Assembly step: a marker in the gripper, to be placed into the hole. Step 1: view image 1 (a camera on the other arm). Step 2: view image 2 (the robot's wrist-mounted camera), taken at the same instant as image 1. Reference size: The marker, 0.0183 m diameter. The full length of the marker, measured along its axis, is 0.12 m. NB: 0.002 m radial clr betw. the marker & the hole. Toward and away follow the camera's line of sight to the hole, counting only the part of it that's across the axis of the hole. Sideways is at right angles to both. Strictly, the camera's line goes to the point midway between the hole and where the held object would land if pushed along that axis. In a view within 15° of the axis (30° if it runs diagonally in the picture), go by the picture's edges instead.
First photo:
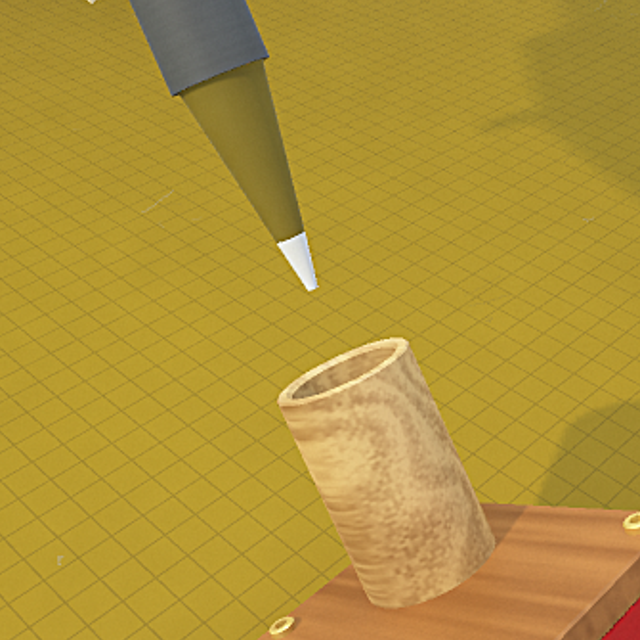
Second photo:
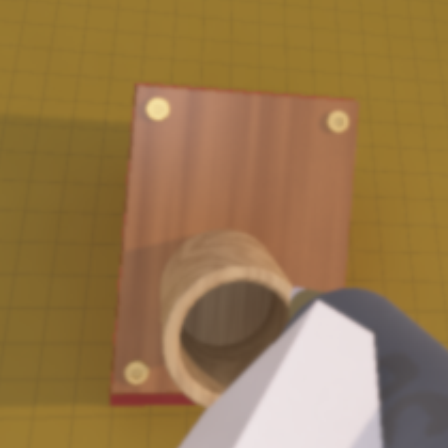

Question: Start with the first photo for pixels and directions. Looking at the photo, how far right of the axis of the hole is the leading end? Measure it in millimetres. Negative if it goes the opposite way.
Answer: 1.3
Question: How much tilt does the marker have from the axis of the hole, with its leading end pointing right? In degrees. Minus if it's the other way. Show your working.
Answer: Leading end at (313, 288)
50 mm back along its center line: (199, 26)
If it were straight, that would be at (195, 28)
The difference has a component of 4.8 px right
At about 5.81 px/mm, that's 4.8 / 5.81 = 0.8 mm
Its rear end leans asin(0.8 / 50) = 1° that way, so its leading end points left
So: -1
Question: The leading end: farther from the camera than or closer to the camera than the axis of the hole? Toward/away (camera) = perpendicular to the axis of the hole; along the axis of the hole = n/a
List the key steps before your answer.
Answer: The first photo: leading end at (313, 288), hole at (342, 369)
The second photo: leading end at (296, 292), hole at (238, 339)
Let g be the gap along the axis, d the offset away from the first photo's camera, and s the offset to the right in the first photo
s ≈ 1.3 mm
In the first photo it looks 15.4 mm out along the axis: 0.98 g + 0.22 d = 15.4
In the second photo it looks 11.7 mm across the axis (right is positive): -0.82 d - 0.58 s = 11.7
Solving: g = 19.1 mm, d = -15.2 mm
So: closer
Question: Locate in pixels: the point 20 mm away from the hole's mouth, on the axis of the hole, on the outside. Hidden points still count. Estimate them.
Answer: (300, 277)
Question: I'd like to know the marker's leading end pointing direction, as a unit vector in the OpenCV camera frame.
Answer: [0.38, 0.91, 0.15]
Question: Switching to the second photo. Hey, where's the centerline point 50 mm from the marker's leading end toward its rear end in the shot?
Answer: (363, 381)
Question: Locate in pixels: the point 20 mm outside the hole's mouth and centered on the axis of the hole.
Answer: (250, 373)
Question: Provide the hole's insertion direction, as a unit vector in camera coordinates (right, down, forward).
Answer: [-0.27, -0.01, 0.96]
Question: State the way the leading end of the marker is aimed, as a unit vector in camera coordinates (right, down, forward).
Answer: [-0.27, 0.01, 0.96]
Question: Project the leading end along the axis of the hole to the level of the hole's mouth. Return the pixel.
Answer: (280, 269)
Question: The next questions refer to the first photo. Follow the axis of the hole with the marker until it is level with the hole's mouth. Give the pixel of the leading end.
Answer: (355, 383)
